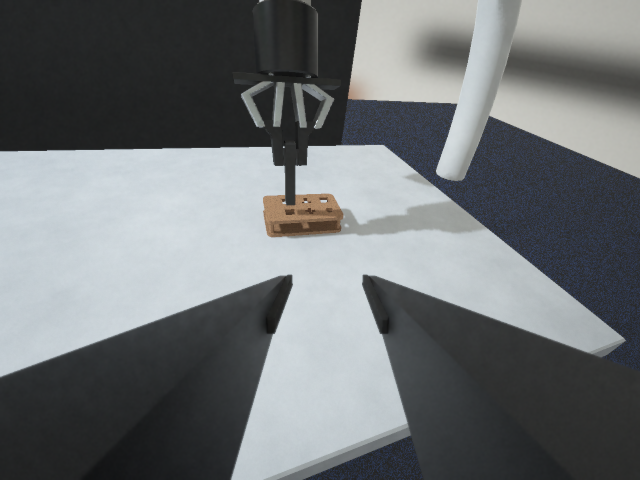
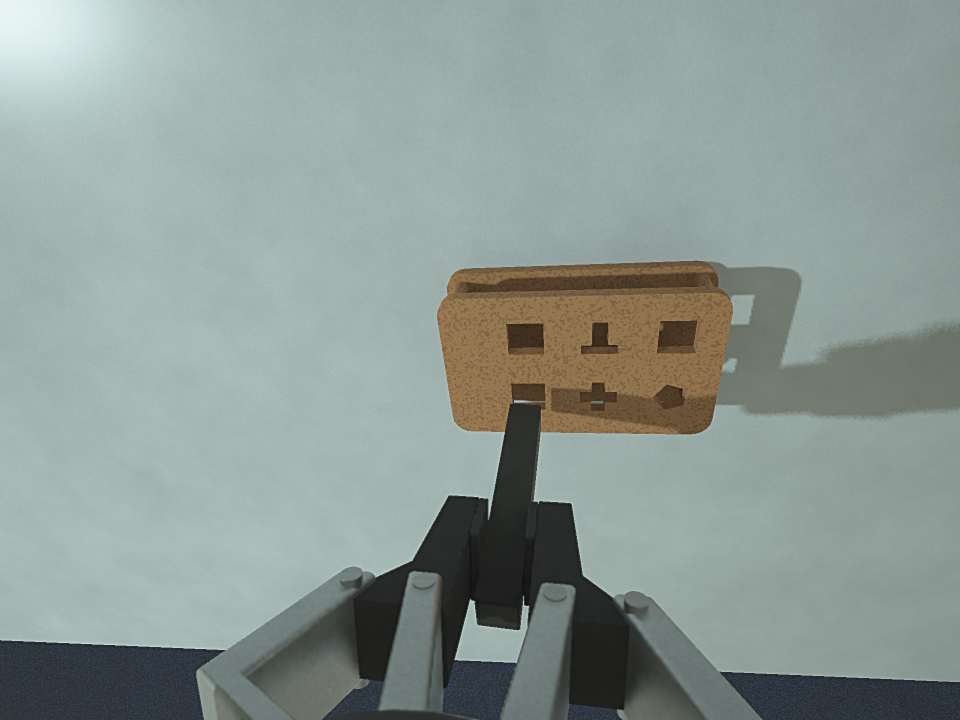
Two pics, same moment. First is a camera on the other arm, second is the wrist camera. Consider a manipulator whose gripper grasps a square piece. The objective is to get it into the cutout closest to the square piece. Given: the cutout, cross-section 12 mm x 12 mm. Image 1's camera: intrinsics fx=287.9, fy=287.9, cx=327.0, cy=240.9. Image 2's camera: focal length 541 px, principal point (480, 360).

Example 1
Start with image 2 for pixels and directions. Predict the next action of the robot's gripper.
Tilt the square piece's rear end 2° right, pivoting on its tip. Move the square piece 1.0 mm to the far side. Then push it straight in.
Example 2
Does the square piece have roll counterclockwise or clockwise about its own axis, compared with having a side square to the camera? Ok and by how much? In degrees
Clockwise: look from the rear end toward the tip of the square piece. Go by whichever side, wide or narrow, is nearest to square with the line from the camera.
7° counterclockwise
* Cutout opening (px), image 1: (290, 212)
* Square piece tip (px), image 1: (290, 203)
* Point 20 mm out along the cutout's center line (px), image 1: (290, 197)
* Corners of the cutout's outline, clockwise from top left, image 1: (284, 209), (294, 209), (296, 214), (286, 215)
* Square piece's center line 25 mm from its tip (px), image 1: (290, 184)
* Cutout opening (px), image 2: (528, 396)
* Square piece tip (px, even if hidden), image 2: (525, 415)
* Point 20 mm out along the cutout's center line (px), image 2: (525, 434)
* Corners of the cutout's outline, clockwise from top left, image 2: (511, 383), (544, 383), (545, 409), (513, 409)
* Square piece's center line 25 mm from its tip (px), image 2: (518, 468)
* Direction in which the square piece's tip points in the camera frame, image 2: [0.16, -0.57, 0.81]
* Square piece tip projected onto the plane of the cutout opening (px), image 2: (527, 394)
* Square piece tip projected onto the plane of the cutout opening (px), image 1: (289, 211)
